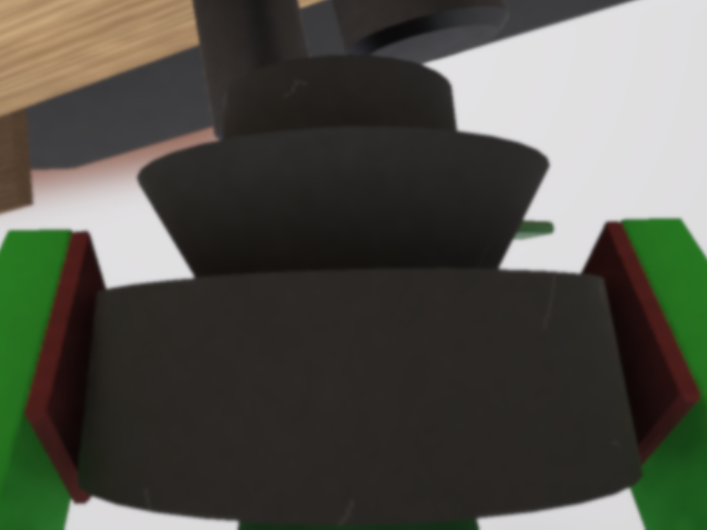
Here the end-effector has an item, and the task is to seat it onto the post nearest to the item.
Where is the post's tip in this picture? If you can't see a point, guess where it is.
(429, 48)
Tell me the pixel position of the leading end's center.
(337, 96)
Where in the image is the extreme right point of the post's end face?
(499, 32)
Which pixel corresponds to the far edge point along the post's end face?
(428, 62)
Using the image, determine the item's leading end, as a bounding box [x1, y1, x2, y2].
[223, 53, 451, 128]
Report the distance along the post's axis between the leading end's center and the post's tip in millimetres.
5.9 mm
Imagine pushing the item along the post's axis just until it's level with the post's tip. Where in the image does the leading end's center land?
(327, 55)
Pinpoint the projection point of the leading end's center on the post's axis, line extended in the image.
(439, 85)
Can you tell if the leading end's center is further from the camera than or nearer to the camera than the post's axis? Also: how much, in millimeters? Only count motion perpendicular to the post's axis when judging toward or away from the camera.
nearer, 12.1 mm
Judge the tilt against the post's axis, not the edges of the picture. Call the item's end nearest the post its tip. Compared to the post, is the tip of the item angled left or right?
Right.
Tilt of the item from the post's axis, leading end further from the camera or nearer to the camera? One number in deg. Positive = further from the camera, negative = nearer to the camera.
10
